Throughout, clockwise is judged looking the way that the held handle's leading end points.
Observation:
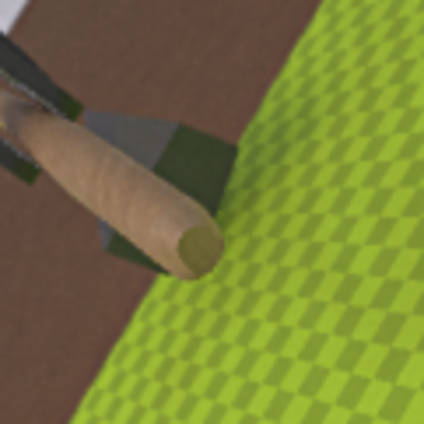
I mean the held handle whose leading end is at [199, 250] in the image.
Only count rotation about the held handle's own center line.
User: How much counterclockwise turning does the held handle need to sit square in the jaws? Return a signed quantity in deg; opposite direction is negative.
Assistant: -12
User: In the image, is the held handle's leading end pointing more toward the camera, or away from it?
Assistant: toward
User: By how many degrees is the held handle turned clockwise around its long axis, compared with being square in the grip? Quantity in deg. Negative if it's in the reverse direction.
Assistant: -12
